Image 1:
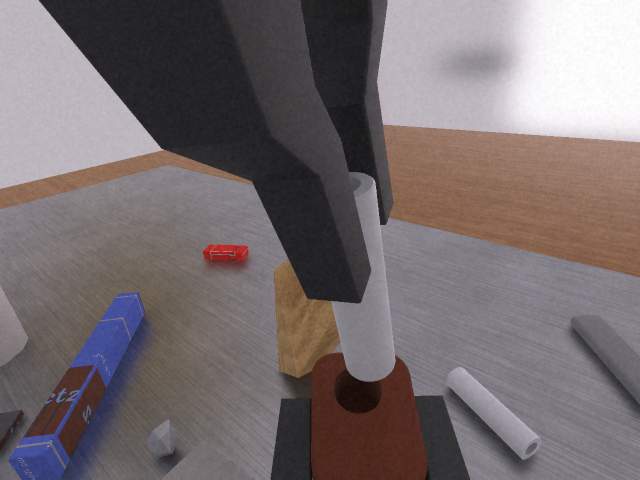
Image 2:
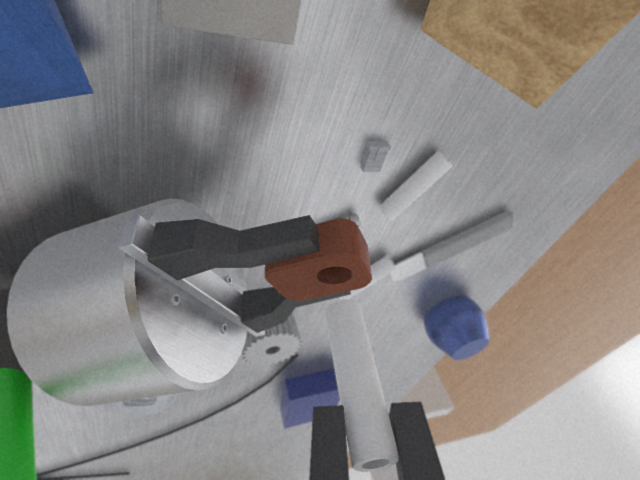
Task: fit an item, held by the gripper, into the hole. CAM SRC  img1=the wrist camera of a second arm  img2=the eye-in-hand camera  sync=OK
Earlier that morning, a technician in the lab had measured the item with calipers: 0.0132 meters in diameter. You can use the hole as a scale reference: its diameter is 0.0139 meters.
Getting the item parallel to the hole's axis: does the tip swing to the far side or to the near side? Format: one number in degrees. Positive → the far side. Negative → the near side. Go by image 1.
7

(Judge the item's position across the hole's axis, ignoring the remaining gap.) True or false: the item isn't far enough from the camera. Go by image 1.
False

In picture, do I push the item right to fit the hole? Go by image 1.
No

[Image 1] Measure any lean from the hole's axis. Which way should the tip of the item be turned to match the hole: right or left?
Left

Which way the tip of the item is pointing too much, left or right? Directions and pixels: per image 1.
It points too much to the right.
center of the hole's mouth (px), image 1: [357, 389]
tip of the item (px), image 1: [370, 360]
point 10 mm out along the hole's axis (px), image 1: [359, 371]
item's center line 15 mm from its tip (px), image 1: [363, 320]
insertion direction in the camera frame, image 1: [0.02, 0.72, 0.69]
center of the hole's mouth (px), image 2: [334, 275]
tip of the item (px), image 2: [342, 310]
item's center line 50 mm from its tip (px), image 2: [374, 458]
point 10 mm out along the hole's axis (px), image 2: [336, 299]
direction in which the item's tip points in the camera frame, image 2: [-0.13, -0.69, 0.71]
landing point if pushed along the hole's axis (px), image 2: [340, 278]
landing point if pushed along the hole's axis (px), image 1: [366, 384]

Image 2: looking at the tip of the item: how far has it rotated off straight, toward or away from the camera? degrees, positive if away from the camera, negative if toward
+12°
